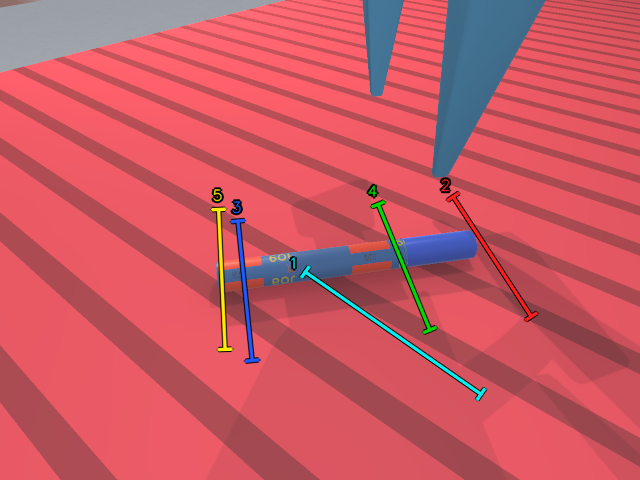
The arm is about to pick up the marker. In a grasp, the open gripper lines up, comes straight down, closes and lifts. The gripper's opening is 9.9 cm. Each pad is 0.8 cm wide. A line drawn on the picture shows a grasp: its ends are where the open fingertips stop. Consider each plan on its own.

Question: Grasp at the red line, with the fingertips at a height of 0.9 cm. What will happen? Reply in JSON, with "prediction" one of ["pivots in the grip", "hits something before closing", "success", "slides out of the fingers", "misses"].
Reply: {"prediction": "misses"}

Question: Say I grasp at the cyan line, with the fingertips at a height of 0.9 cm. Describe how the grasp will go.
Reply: A finger hits the marker on the way in.
